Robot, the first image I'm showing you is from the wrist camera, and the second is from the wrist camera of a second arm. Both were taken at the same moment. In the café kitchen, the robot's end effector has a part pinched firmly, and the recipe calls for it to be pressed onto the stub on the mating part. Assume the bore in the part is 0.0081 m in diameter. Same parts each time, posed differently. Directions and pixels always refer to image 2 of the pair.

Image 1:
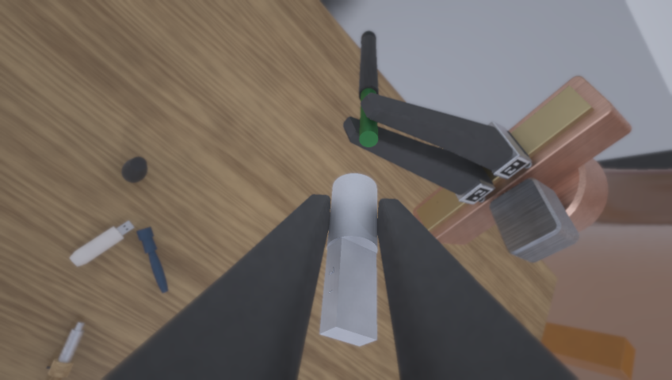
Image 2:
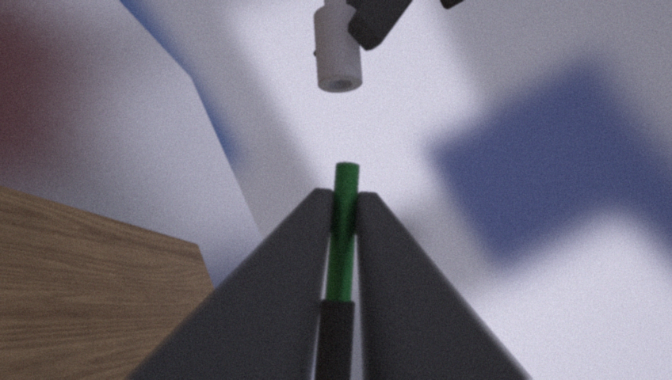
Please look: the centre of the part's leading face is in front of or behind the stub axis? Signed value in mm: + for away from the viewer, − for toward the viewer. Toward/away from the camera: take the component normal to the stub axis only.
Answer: 2.6
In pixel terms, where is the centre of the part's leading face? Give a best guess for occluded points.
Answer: (340, 84)
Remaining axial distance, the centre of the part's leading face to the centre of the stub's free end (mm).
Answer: 28.0 mm

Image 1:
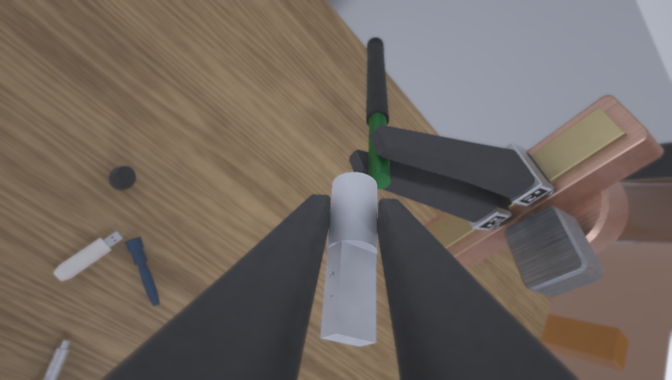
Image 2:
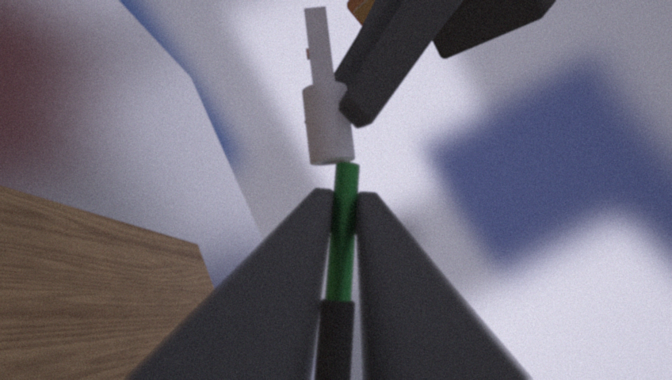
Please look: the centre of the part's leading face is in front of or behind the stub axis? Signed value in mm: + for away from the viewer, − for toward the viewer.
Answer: 6.9
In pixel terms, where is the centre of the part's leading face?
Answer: (332, 161)
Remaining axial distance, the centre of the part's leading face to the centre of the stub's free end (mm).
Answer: 2.7 mm
